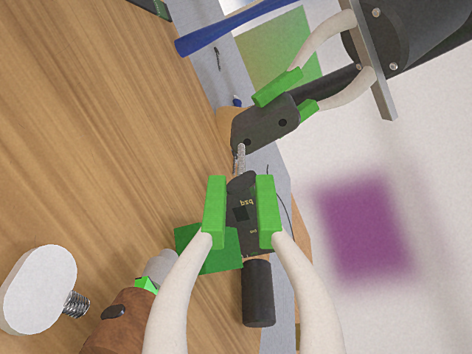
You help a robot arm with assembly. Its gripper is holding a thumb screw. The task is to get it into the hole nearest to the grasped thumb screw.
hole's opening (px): [247, 142]
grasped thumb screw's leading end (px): [241, 146]
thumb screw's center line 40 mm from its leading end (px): [241, 183]
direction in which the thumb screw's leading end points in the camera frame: [0.02, -0.49, 0.87]
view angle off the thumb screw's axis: 24°
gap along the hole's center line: 9.4 mm
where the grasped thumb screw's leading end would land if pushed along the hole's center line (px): [241, 139]

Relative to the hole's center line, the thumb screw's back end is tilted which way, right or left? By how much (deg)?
0°

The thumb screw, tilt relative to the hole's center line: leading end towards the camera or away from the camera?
away

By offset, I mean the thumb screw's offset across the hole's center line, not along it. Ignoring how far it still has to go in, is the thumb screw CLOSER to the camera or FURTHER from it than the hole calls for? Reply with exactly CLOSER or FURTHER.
CLOSER

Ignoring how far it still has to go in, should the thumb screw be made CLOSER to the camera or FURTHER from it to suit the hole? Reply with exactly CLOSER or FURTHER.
FURTHER
